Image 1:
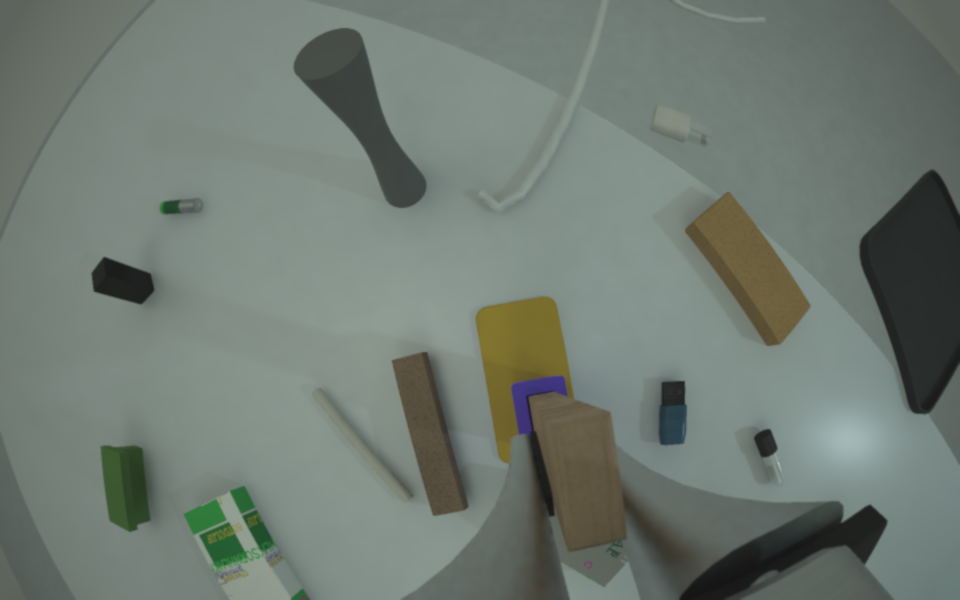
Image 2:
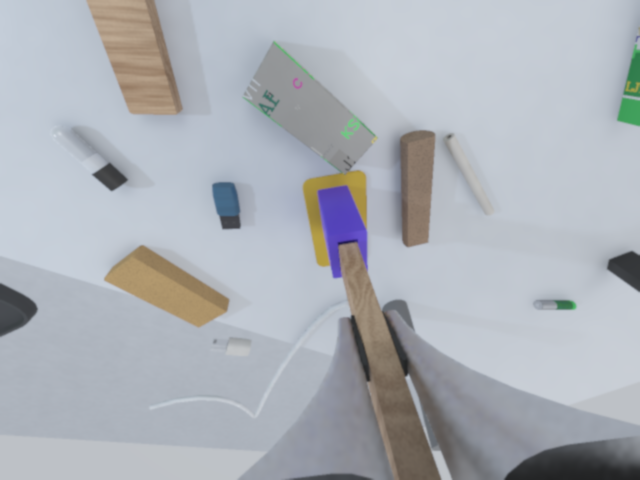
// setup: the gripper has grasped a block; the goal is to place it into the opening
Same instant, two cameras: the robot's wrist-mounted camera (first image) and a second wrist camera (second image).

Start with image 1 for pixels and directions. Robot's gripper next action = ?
It's lined up and straight, so guide it straight in.
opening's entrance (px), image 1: x=544, y=422
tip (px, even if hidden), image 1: x=545, y=422
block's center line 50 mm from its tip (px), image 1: x=561, y=445
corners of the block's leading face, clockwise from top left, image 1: x=531, y=398, x=551, y=394, x=560, y=445, x=539, y=449
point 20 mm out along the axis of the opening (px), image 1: x=549, y=428
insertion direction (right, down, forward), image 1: [0.10, 0.18, 0.98]
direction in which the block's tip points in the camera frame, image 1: [0.10, 0.18, 0.98]
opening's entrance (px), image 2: x=348, y=256
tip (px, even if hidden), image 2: x=348, y=257
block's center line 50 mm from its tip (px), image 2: x=375, y=350
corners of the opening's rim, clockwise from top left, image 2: x=337, y=242, x=357, y=238, x=359, y=268, x=340, y=271
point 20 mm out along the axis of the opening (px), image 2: x=357, y=285
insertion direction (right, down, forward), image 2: [-0.10, -0.61, 0.79]
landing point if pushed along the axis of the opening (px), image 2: x=348, y=256
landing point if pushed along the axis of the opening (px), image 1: x=545, y=421
